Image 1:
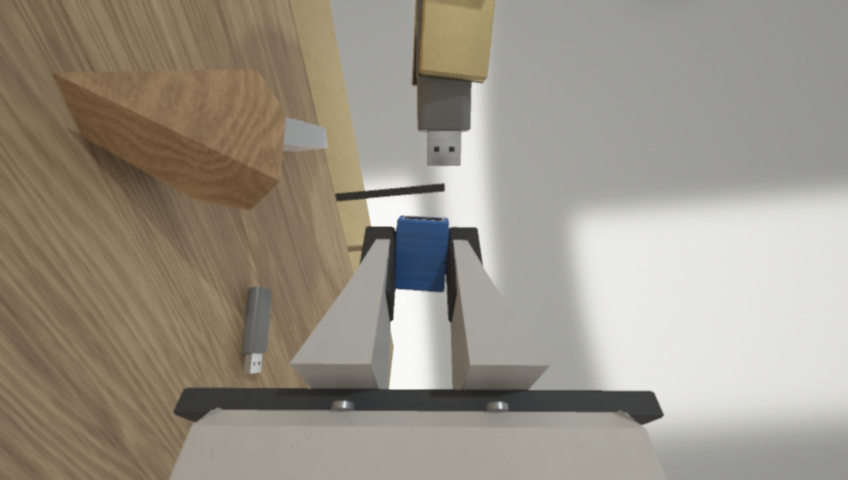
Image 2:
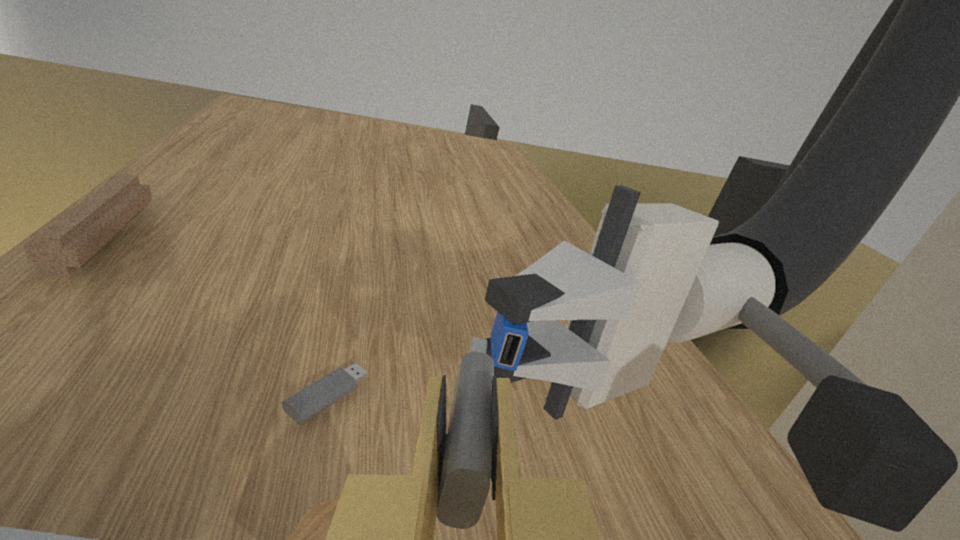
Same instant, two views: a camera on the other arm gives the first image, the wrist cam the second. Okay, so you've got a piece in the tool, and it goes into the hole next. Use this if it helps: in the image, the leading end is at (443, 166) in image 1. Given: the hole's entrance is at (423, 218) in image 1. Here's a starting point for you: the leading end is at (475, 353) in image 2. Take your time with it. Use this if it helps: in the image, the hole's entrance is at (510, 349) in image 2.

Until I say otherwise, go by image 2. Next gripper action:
Swing the piece's back end 2° right and 3° to the near side, pivoting on its leading end. Shift the piece 1.2 cm right and 1.0 cm to the far side. Then slide it straight in.
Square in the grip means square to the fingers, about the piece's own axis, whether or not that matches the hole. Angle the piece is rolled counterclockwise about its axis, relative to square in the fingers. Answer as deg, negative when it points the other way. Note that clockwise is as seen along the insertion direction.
-12
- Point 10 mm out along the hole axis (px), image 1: (425, 187)
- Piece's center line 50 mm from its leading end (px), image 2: (463, 485)
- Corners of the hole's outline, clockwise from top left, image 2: (508, 333), (521, 336), (511, 365), (498, 362)
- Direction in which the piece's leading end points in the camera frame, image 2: [0.06, -0.43, 0.90]
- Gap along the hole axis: 1.7 cm
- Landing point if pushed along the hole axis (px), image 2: (476, 327)
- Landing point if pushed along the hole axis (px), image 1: (440, 213)
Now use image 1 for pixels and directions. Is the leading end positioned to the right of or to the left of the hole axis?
Right
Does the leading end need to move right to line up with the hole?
No
